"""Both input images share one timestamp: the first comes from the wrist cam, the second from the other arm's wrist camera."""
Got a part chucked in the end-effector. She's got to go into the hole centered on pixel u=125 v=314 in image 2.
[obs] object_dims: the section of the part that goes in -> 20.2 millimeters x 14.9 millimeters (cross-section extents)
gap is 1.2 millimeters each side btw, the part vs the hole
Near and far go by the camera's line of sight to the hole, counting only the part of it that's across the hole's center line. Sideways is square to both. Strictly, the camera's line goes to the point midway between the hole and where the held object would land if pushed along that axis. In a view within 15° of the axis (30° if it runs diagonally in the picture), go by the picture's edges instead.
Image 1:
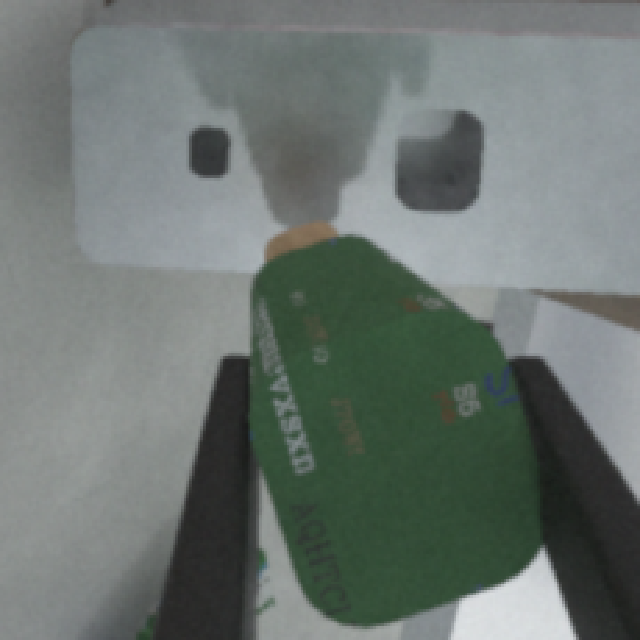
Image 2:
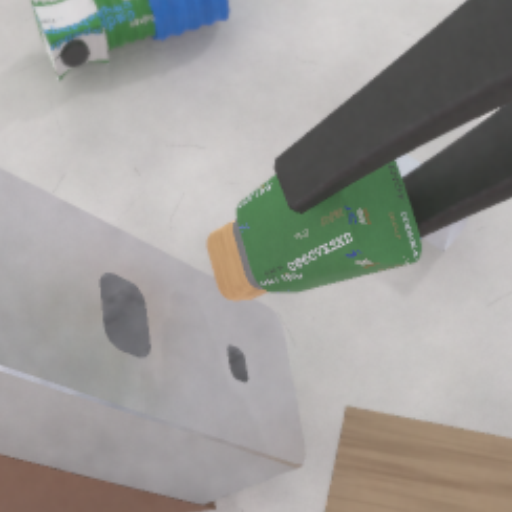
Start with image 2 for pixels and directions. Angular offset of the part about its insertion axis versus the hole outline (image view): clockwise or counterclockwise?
counterclockwise
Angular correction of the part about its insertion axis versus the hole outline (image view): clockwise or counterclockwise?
clockwise
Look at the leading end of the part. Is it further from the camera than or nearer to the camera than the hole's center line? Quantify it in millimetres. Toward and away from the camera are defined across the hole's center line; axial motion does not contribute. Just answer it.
32 mm further
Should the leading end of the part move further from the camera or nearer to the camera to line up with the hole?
Nearer
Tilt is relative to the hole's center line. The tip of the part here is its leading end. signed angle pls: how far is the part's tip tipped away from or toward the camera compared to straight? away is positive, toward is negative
+11°
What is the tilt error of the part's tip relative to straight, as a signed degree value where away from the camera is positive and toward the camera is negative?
+11°
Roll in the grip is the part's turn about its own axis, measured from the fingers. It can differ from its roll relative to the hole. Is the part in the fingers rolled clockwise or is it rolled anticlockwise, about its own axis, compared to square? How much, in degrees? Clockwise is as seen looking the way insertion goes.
13° anticlockwise
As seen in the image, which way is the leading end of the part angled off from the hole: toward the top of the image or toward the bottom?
top
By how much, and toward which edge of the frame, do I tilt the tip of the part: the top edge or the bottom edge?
2° toward the bottom edge
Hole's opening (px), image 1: (439, 161)
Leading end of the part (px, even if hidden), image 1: (310, 274)
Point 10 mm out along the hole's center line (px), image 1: (452, 182)
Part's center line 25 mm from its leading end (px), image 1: (344, 347)
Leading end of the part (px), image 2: (229, 267)
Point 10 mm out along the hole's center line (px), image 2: (154, 298)
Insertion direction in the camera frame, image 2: [-0.79, 0.34, 0.51]
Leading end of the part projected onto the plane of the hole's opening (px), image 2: (185, 290)
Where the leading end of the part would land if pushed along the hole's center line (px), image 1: (304, 231)
